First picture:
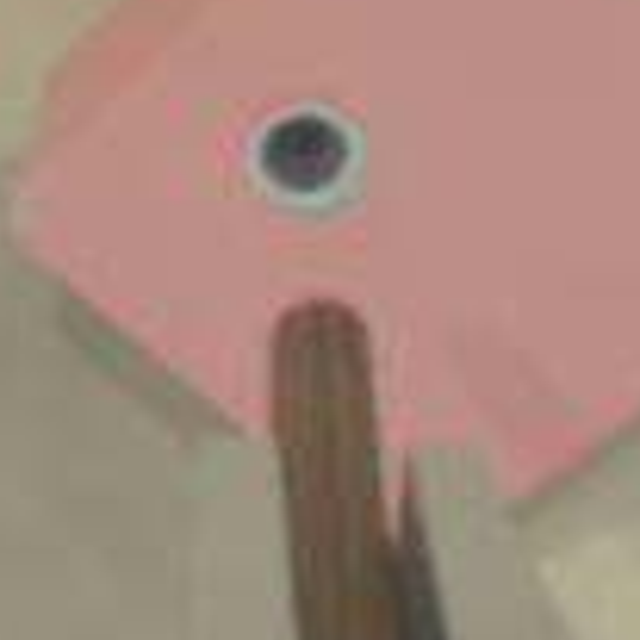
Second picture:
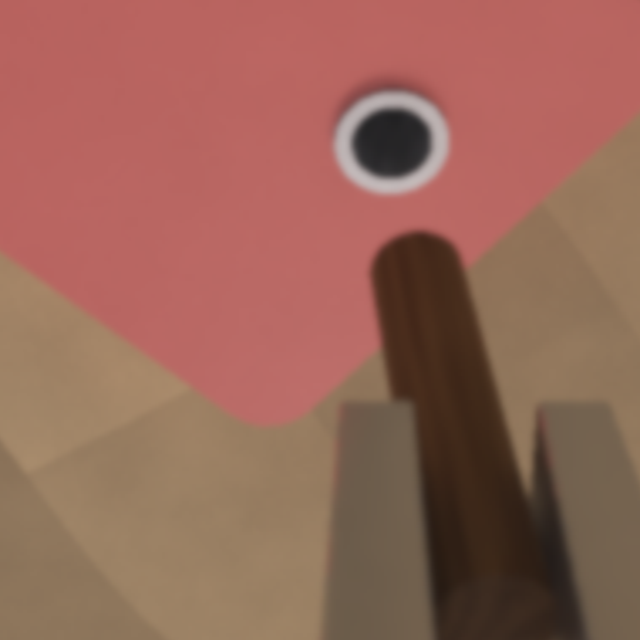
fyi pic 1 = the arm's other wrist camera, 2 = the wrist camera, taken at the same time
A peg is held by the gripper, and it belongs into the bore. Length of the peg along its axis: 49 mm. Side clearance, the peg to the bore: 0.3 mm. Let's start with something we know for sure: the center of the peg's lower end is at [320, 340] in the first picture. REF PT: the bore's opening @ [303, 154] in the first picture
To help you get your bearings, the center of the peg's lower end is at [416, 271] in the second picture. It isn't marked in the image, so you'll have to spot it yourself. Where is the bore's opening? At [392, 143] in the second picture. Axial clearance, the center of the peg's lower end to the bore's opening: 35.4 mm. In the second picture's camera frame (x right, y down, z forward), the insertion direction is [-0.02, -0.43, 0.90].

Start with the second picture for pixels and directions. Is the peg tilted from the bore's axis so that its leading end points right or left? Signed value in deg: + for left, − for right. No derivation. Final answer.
2

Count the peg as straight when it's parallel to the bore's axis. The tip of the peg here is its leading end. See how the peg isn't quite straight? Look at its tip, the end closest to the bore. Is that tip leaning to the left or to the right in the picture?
Left

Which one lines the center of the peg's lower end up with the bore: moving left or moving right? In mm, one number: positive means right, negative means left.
-0.5

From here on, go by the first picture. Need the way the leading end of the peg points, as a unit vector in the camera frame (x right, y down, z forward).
[0.06, -0.42, 0.90]

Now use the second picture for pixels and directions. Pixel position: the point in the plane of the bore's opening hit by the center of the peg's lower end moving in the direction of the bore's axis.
[392, 120]

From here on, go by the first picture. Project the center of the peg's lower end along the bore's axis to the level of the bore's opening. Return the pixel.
[301, 178]

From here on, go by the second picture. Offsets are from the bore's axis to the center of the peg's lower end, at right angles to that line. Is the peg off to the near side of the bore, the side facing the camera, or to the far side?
near

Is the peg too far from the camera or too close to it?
Too close to the camera, by 3.4 mm.

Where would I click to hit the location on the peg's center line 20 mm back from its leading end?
[442, 387]

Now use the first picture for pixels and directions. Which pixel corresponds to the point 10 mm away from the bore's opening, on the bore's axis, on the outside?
[308, 193]

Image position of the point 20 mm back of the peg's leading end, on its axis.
[326, 462]

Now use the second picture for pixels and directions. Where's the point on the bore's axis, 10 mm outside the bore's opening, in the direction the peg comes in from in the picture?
[397, 181]

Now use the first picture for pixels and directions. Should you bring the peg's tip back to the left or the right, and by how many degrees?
The left, 2°

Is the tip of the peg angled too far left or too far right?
Too far right

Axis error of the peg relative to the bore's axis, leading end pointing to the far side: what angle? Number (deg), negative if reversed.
0
